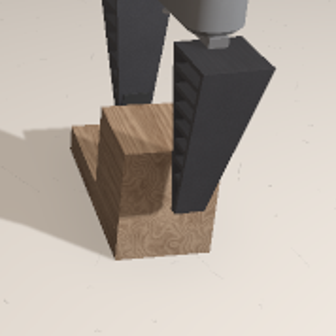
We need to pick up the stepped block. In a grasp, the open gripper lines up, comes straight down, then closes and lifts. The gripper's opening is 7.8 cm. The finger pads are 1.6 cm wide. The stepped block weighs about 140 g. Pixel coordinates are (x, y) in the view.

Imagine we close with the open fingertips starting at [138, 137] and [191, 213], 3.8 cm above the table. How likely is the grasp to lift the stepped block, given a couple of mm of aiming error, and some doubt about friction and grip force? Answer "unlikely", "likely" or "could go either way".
likely
